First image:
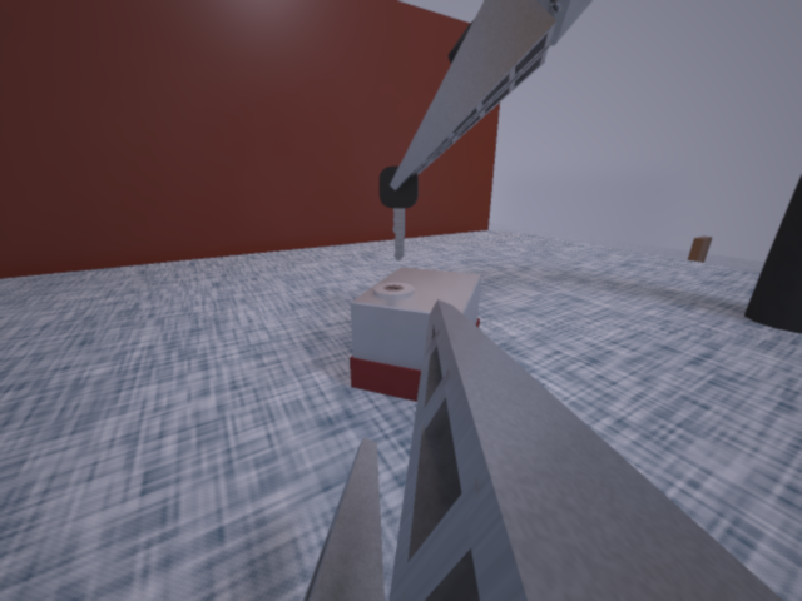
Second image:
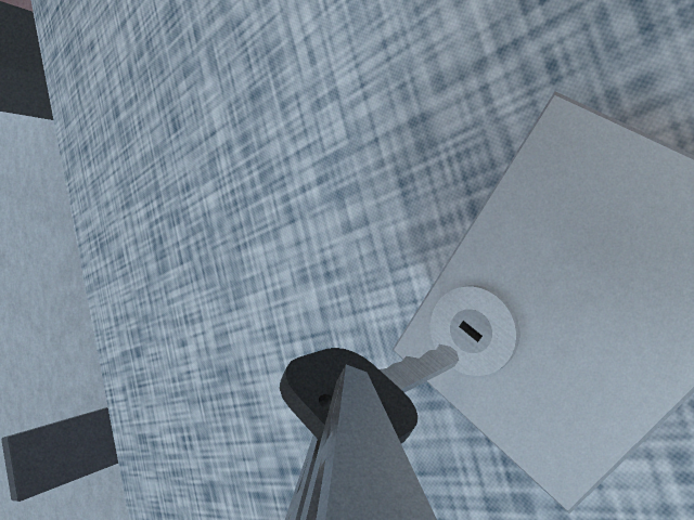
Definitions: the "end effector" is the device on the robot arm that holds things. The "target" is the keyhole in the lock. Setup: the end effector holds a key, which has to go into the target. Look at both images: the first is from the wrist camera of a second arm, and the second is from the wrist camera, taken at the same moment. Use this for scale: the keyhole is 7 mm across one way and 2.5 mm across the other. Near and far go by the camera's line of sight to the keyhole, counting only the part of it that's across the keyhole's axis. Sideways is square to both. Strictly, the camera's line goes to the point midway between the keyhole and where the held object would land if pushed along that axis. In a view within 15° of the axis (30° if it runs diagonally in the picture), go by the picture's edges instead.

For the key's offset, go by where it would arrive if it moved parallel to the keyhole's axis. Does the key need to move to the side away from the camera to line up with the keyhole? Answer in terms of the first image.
Yes
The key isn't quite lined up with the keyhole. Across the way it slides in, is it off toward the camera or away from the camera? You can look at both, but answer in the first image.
toward
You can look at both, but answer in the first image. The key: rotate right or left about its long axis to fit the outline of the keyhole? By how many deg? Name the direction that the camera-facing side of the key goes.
left, 2°
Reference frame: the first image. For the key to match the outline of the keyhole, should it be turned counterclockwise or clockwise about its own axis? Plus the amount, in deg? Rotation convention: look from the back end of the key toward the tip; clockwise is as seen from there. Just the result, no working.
clockwise, 2°
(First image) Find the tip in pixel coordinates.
[398, 260]
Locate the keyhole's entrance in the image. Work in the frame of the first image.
[393, 288]
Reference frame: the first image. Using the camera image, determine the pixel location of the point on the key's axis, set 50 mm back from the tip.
[398, 171]
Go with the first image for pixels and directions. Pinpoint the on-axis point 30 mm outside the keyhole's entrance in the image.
[393, 240]
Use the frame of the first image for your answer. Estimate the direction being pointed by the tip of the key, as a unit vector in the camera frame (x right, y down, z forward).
[0.00, 0.94, 0.34]
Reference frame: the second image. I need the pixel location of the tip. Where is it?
[451, 352]
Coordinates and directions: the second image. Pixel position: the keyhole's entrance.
[470, 331]
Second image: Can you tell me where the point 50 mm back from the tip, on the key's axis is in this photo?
[319, 412]
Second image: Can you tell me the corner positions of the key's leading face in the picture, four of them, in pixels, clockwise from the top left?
[450, 346], [456, 351], [452, 357], [446, 352]
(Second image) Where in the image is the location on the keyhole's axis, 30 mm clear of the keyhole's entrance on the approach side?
[418, 352]
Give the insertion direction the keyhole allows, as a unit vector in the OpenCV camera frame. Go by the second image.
[0.61, -0.07, 0.79]
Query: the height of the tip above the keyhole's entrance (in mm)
18.1 mm
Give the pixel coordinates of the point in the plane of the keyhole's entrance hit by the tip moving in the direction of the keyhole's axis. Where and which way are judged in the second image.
[479, 339]
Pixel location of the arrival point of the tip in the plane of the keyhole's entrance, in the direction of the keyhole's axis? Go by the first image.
[398, 288]
